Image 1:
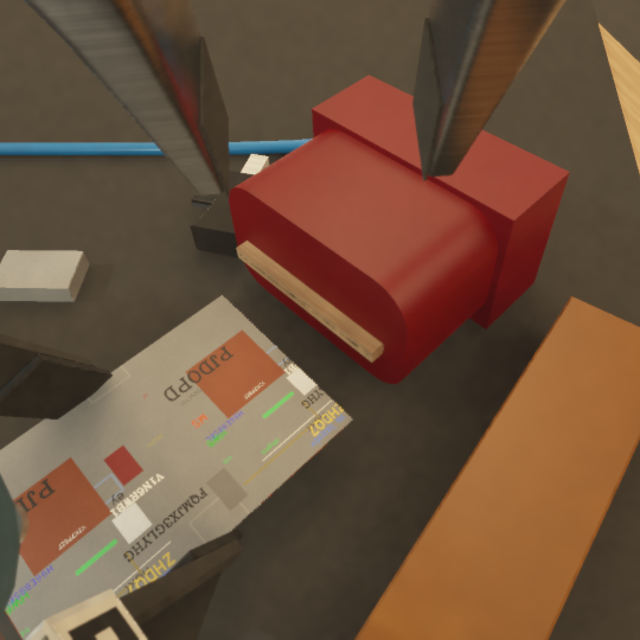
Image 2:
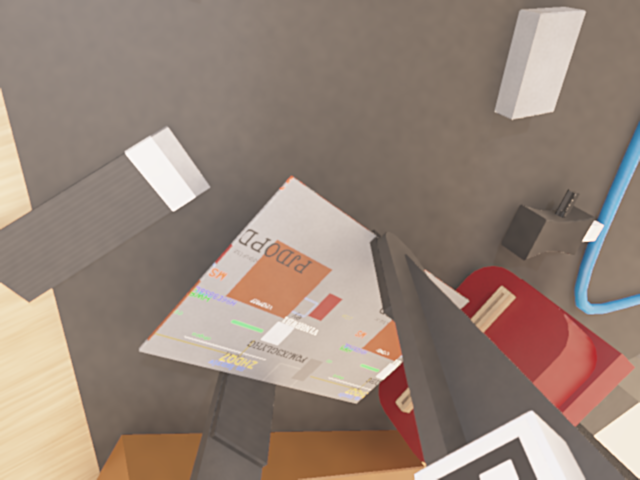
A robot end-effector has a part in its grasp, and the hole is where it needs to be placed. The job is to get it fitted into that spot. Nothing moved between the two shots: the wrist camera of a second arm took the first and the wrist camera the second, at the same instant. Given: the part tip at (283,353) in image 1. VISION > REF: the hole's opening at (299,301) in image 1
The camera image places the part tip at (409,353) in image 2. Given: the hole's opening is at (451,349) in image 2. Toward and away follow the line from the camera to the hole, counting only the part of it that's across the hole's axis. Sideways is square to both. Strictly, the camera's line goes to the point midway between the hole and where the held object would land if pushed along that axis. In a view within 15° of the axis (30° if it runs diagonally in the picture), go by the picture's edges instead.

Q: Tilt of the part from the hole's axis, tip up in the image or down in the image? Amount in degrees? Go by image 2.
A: 0°
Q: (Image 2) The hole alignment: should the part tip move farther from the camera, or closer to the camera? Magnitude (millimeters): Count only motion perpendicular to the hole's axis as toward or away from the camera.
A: 6 mm closer
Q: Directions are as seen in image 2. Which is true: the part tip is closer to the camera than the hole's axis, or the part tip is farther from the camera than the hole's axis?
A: farther
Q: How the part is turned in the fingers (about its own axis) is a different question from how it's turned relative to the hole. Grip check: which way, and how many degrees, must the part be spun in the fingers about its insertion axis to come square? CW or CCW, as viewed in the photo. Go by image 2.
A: CW 9°
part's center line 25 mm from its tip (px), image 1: (212,410)
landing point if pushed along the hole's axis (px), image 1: (320,323)
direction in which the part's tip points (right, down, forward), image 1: [0.72, -0.54, 0.44]
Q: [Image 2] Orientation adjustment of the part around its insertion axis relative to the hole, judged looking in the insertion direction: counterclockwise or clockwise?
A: counterclockwise
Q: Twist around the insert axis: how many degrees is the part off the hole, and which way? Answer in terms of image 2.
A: 6°, clockwise
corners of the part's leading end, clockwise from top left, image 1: (225,297), (349,415), (349,416), (225,299)
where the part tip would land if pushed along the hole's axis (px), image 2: (430,361)
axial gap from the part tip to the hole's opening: 14 mm
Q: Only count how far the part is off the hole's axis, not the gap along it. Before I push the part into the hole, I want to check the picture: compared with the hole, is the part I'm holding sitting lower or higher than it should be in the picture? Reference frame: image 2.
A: lower
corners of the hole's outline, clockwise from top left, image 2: (499,294), (502,296), (404,403), (402,400)
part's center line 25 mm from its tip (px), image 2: (368,336)
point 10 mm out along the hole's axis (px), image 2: (438,343)
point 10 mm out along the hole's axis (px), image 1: (273,320)
